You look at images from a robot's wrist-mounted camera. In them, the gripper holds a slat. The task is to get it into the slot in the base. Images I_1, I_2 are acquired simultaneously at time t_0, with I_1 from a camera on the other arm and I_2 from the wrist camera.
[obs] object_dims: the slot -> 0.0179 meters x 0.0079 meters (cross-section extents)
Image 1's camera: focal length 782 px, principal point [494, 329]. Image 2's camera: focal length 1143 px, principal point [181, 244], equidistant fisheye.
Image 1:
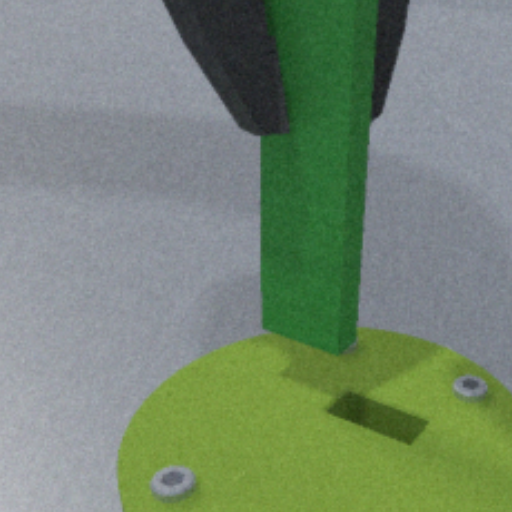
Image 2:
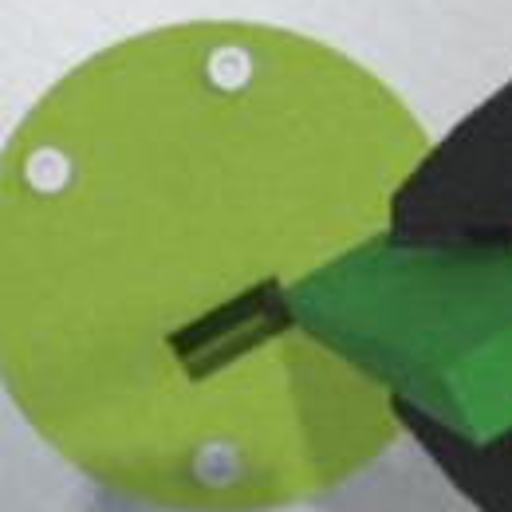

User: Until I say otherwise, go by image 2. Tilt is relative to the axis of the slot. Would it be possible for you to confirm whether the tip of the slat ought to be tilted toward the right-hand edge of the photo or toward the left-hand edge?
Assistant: It ought to be tilted toward the right-hand edge.
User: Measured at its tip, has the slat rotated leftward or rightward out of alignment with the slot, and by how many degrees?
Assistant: Leftward, 2°
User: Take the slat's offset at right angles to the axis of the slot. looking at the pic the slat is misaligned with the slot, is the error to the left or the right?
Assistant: to the right
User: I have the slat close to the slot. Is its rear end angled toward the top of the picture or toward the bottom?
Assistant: Bottom
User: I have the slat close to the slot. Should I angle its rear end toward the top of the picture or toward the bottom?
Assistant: Top
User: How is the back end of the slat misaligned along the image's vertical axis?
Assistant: Tilted down
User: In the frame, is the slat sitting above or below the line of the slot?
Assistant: Above
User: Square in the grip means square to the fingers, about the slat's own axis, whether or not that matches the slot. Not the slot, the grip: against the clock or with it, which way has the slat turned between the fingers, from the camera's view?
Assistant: against
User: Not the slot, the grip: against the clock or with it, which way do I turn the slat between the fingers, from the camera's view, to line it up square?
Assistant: with
